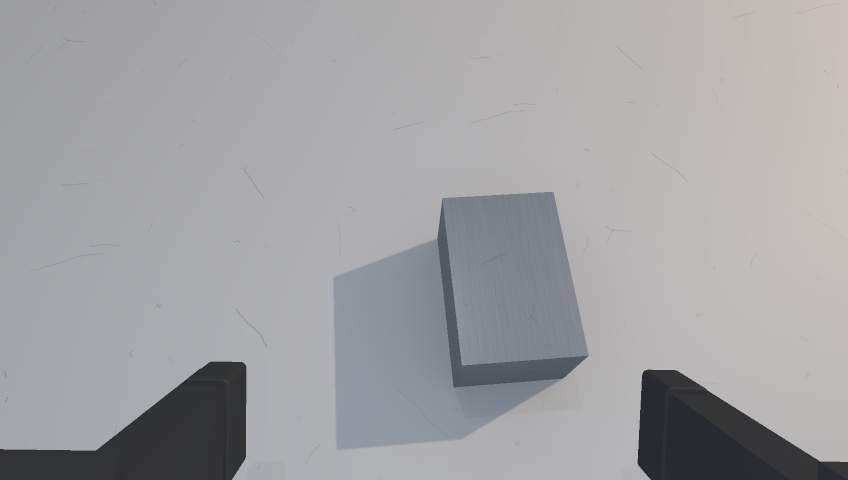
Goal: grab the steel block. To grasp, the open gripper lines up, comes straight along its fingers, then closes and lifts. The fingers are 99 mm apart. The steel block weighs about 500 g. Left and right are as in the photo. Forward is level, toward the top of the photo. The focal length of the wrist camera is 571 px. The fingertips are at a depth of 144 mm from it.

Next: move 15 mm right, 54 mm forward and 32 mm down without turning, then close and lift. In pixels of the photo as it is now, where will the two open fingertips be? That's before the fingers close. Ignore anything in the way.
(334, 266) and (620, 273)

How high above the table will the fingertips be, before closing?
14 mm

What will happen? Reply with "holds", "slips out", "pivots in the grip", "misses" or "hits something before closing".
holds
